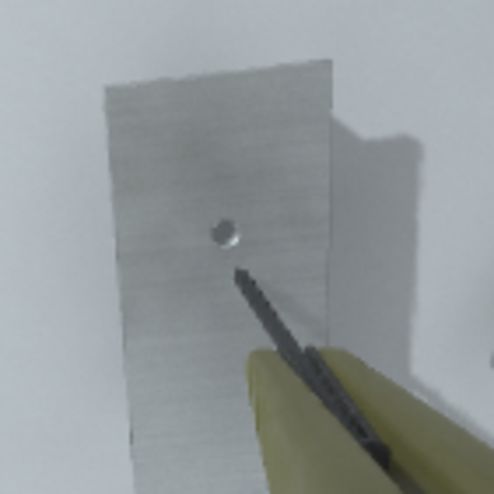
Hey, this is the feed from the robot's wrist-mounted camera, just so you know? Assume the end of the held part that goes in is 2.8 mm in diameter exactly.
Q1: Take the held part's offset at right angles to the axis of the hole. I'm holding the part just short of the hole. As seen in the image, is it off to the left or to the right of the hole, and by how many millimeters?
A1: To the right, 2 mm
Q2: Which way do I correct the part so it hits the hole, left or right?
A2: left
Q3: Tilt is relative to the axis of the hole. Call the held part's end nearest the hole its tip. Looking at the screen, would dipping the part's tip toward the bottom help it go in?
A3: Yes
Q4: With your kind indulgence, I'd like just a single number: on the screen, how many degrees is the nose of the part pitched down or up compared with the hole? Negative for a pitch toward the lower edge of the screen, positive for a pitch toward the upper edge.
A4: +5.7°
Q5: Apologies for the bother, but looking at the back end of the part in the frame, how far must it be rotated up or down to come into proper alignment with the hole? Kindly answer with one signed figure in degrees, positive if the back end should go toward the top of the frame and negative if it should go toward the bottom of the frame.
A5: +5.7°
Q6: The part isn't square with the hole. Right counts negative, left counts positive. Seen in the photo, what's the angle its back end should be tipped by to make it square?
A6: 4.2°
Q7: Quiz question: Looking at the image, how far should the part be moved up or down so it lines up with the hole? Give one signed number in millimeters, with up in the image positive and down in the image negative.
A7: +5 mm
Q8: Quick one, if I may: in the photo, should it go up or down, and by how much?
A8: Up, 5 mm
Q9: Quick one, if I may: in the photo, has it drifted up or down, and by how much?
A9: Down, 5 mm
